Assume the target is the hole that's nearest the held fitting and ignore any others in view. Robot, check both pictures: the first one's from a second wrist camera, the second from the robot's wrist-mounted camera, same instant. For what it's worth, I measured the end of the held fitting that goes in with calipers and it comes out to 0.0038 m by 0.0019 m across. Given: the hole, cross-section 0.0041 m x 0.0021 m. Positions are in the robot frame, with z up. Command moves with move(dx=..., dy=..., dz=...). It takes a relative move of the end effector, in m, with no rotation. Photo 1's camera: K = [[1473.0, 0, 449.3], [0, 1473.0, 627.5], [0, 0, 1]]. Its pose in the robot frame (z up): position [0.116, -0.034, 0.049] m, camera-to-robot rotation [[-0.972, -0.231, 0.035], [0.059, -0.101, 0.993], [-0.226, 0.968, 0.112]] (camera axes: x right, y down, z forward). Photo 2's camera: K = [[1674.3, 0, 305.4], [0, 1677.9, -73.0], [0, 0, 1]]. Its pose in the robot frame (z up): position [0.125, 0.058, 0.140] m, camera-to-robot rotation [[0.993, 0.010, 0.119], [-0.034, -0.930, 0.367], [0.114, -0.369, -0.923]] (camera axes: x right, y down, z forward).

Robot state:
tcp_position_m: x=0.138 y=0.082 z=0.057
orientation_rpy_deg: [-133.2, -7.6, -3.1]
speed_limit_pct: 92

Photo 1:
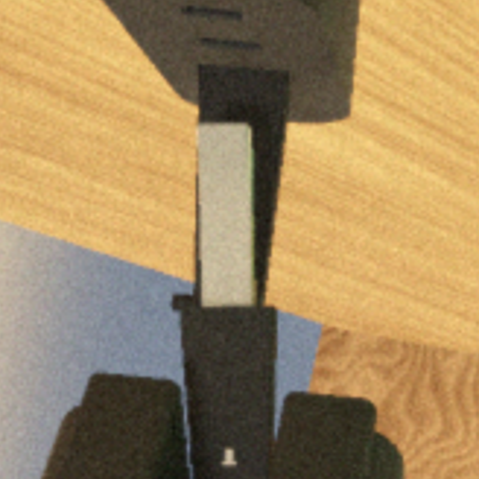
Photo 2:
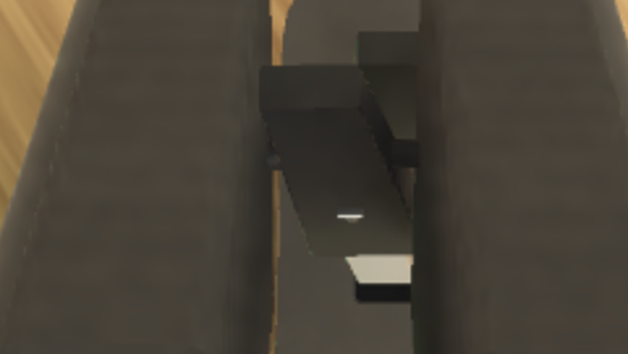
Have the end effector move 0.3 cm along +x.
move(dx=0.003, dy=0.000, dz=0.000)
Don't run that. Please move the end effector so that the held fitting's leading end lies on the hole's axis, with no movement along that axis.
move(dx=0.000, dy=0.000, dz=0.000)
